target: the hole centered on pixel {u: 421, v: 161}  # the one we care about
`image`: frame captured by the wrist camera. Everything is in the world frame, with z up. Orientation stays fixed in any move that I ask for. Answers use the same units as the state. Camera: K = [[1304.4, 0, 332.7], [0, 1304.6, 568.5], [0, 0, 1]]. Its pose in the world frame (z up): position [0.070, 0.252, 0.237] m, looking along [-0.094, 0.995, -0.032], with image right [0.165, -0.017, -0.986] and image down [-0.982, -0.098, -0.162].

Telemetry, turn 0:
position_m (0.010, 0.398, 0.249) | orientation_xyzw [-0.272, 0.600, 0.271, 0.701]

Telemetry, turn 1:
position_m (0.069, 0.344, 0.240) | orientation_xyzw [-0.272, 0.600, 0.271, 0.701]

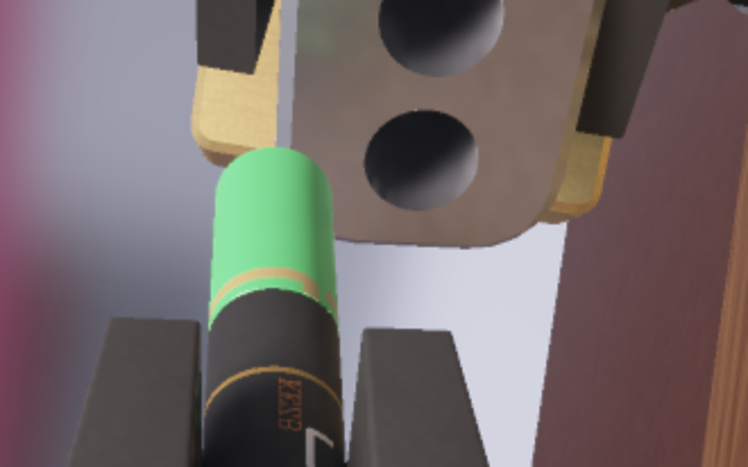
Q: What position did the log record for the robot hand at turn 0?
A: (0.010, 0.398, 0.249)
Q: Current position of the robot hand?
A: (0.069, 0.344, 0.240)
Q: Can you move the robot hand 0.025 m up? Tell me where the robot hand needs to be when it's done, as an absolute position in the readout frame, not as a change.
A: (0.069, 0.344, 0.265)
